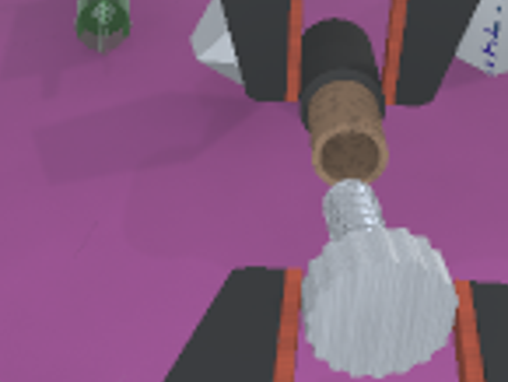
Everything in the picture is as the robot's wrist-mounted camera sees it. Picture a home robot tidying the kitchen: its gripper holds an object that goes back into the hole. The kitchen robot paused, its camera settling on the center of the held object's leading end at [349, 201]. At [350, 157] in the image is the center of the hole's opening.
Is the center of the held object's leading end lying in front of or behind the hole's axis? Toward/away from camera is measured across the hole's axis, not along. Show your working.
Leading end at [349, 201], hole at [350, 157]
Gap along the axis ≈ 6.3 mm
Pushed straight in, it lands at [346, 178]
Its miss has a component of 21.2 px away from the viewer
Scale that way ≈ 5.66 px/mm
Offset = 21.2 / 5.66 = 3.7 mm
Answer: behind
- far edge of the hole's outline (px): [353, 182]
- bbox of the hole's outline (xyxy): [320, 130, 380, 182]
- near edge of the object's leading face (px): [346, 179]
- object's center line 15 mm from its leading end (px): [366, 263]
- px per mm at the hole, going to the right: 6.7
